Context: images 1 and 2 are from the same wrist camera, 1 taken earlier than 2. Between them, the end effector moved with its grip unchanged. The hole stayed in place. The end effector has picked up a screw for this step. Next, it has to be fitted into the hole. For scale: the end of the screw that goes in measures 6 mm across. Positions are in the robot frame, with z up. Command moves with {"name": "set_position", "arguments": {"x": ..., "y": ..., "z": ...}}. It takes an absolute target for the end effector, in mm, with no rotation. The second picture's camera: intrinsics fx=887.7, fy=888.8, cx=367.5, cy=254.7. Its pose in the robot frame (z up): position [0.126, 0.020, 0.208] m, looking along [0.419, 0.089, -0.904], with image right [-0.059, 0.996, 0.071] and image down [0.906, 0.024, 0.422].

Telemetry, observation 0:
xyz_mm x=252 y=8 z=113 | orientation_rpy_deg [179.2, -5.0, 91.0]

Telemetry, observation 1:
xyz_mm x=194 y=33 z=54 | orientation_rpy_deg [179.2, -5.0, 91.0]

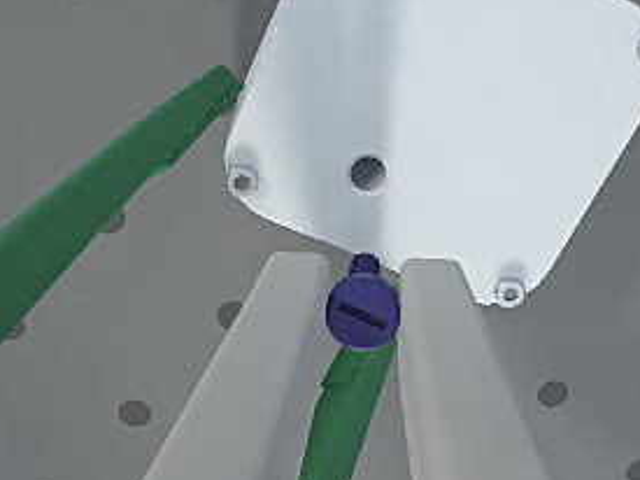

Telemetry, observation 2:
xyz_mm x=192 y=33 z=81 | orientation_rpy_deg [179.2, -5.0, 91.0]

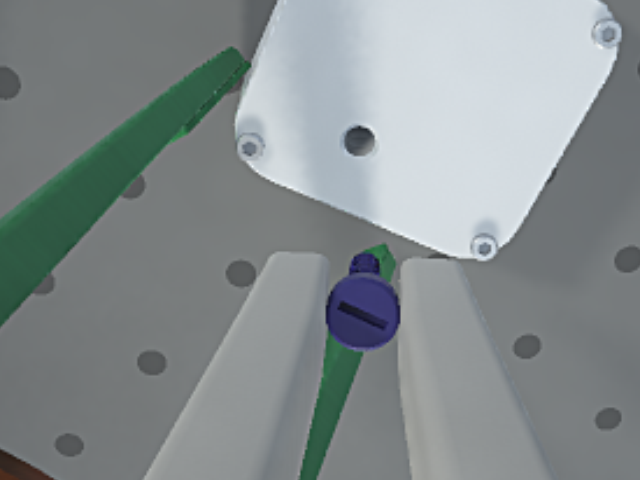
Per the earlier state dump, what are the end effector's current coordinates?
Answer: x=192 y=33 z=81
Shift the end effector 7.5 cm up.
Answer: {"name": "set_position", "arguments": {"x": 192, "y": 33, "z": 156}}
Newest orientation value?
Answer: [179.2, -5.0, 91.0]
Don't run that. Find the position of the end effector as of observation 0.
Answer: x=252 y=8 z=113
